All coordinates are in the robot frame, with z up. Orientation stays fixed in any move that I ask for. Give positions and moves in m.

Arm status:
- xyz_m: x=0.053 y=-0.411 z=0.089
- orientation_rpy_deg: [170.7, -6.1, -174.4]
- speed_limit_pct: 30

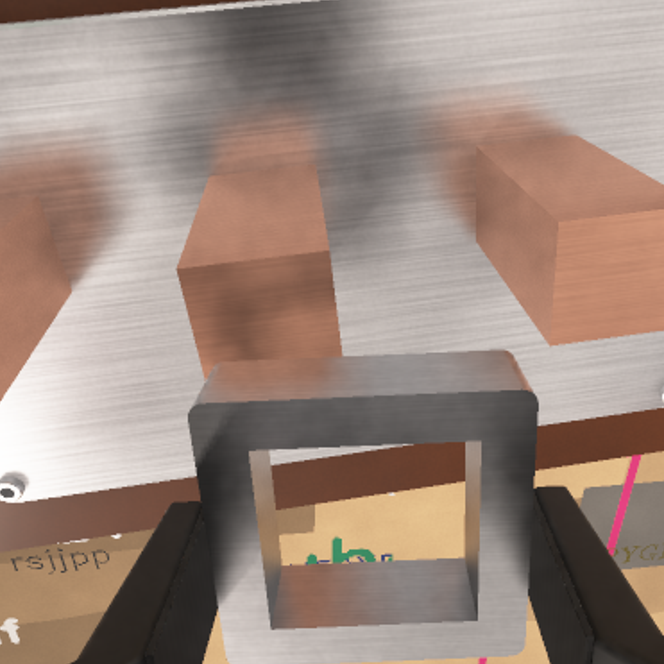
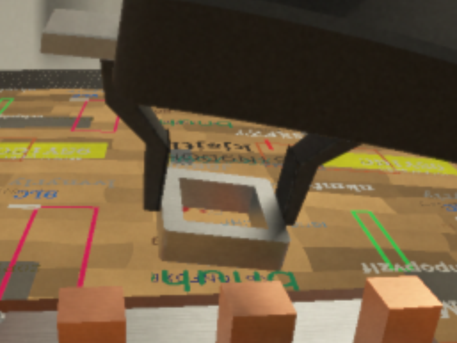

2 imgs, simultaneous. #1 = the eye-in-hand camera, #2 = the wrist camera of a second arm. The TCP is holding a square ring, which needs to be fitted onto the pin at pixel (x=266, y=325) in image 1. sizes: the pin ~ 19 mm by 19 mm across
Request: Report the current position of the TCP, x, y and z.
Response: x=0.053 y=-0.411 z=0.089
